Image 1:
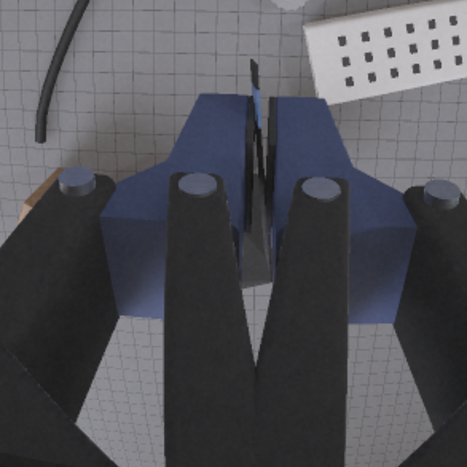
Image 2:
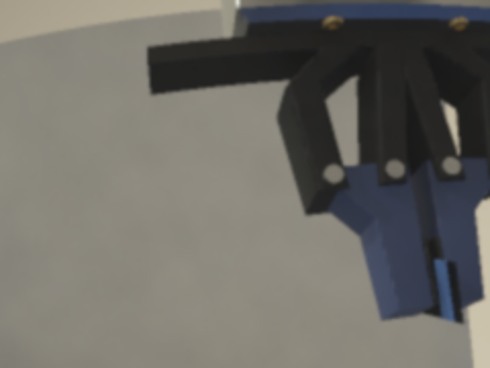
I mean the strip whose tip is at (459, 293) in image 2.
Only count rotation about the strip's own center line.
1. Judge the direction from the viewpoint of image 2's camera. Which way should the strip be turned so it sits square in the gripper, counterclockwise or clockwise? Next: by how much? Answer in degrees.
clockwise, 4°
